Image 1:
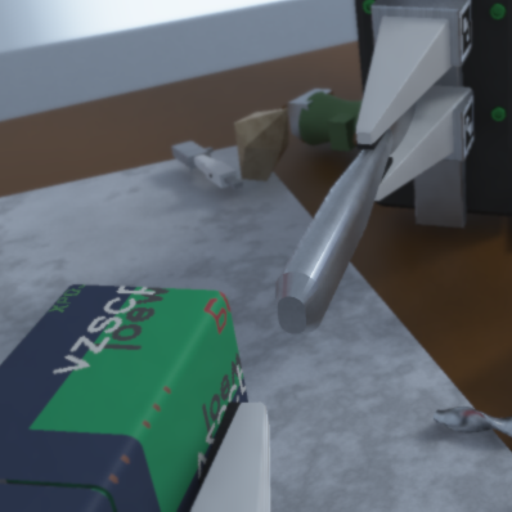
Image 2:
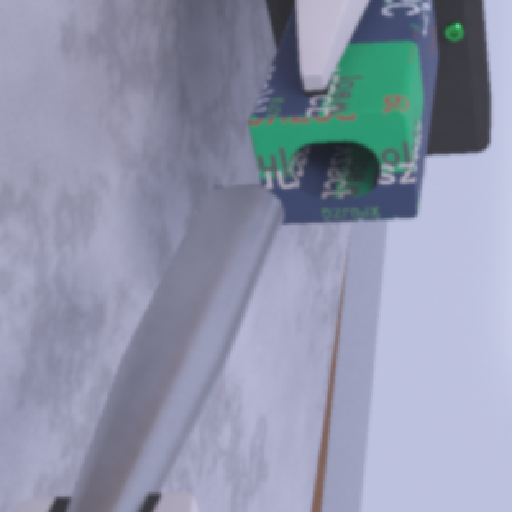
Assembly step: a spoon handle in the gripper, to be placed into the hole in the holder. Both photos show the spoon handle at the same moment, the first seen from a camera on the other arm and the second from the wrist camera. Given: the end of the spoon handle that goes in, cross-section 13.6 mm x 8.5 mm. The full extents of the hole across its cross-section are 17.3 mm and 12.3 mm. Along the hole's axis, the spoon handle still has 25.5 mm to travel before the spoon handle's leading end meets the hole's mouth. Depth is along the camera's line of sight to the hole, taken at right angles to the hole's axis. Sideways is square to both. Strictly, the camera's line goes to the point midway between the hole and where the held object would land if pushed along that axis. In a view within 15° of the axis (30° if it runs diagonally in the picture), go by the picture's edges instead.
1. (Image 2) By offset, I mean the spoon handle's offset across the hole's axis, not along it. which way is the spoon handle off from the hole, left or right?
left

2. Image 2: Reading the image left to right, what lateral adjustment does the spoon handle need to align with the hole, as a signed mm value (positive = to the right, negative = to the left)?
+12.8 mm

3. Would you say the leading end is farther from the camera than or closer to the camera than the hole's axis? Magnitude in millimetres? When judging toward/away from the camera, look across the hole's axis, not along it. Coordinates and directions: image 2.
Closer, 6.3 mm

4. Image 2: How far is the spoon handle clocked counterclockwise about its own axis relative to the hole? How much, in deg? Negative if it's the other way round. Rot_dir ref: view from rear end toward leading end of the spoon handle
+3

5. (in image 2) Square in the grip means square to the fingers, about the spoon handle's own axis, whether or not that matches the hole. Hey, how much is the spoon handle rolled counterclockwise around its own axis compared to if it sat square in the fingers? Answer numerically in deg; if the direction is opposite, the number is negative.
+3
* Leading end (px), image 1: [291, 315]
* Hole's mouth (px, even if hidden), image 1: [165, 364]
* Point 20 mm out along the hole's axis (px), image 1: [213, 288]
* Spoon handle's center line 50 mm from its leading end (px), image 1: [356, 192]
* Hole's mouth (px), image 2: [335, 169]
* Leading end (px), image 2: [248, 197]
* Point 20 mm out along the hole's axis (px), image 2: [319, 231]
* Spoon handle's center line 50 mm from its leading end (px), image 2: [151, 412]
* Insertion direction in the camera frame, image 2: [0.00, -0.57, 0.82]
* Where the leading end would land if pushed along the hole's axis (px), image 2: [275, 121]
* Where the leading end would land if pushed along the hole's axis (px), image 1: [245, 414]

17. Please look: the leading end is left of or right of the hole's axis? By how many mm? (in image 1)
Right, 14.1 mm

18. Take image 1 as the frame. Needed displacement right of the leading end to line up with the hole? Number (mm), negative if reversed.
-14.1
